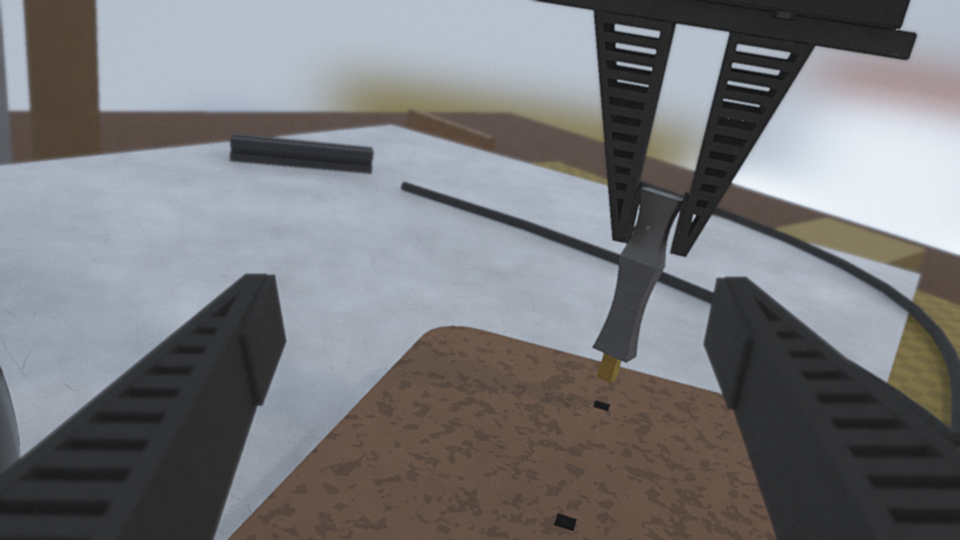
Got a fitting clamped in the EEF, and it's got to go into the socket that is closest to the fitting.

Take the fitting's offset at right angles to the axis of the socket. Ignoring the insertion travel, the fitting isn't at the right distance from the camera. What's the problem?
It's too close to the camera.

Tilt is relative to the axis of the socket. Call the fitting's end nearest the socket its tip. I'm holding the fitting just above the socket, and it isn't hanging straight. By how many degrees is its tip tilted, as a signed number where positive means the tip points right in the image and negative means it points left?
-4°

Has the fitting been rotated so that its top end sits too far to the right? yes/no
yes

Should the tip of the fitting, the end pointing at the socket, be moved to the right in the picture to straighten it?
Yes

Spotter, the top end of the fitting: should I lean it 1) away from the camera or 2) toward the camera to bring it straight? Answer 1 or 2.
2

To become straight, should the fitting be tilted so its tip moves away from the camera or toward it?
It should be tilted so its tip moves away from the camera.

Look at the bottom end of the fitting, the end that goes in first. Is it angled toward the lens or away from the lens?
toward
